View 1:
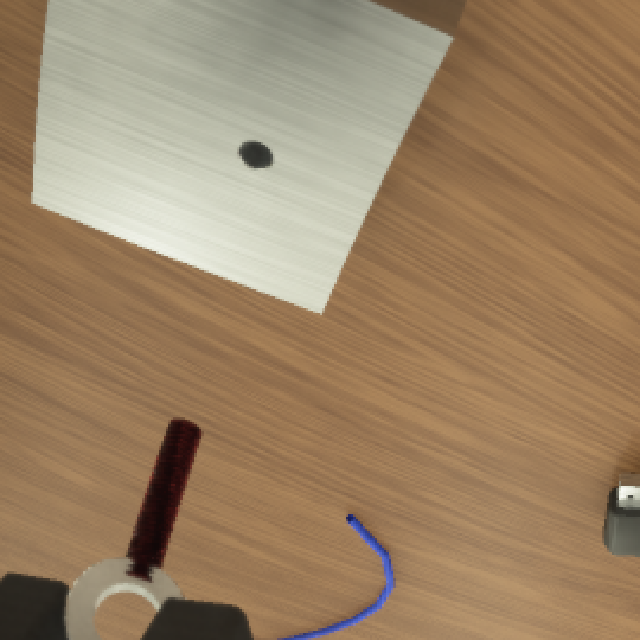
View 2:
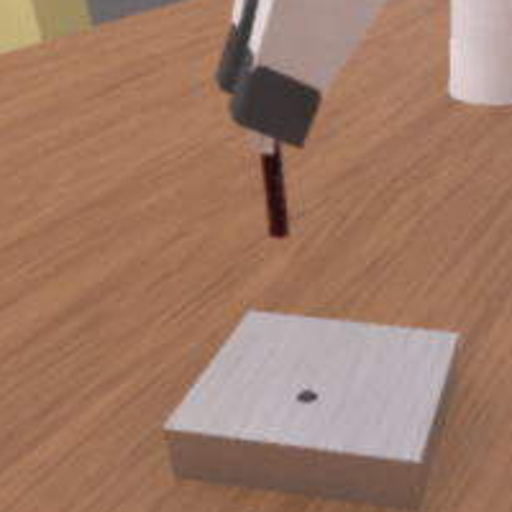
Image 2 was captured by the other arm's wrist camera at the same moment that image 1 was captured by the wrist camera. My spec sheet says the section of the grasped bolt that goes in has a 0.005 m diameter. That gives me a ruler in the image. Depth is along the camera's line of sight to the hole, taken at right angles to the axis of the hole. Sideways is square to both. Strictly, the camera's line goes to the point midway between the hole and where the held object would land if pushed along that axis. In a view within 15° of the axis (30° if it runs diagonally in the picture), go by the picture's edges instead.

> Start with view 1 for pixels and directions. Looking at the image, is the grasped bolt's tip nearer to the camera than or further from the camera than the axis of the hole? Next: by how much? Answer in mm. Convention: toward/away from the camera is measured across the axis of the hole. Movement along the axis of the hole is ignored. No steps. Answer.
0.0 mm
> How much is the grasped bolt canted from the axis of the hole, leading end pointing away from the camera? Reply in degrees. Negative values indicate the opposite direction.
0
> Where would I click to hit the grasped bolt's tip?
(185, 427)
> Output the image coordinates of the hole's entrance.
(255, 156)
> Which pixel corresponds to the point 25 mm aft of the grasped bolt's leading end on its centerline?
(133, 599)
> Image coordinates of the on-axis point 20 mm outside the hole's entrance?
(216, 239)
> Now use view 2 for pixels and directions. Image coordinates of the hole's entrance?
(307, 396)
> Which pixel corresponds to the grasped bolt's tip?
(279, 234)
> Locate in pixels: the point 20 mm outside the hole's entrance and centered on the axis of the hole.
(301, 336)
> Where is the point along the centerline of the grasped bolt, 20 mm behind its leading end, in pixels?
(270, 151)
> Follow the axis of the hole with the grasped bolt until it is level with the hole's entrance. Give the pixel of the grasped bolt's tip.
(299, 407)
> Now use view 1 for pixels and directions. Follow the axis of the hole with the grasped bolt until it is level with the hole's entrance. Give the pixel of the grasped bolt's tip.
(286, 170)
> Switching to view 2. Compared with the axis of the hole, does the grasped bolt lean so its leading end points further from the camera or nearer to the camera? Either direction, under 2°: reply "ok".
ok
